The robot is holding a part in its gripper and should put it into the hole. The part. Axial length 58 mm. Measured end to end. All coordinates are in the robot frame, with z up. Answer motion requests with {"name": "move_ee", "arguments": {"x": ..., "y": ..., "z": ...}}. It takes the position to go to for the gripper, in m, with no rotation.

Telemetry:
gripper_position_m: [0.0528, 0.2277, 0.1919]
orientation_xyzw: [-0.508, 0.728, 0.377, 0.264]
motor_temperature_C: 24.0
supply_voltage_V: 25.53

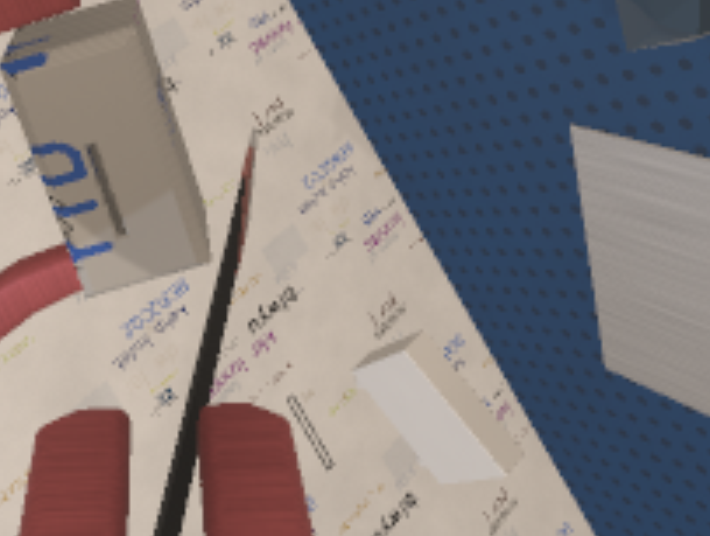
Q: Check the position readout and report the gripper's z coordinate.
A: 0.1919

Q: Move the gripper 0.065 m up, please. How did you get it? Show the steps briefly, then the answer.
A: Now at [0.0528, 0.2277, 0.1919]
Move by [0.0000, 0.0000, 0.0650]
x: 0.0528 + 0.0000 = 0.0528
y: 0.2277 + 0.0000 = 0.2277
z: 0.1919 + 0.0650 = 0.2569
=> {"name": "move_ee", "arguments": {"x": 0.0528, "y": 0.2277, "z": 0.2569}}
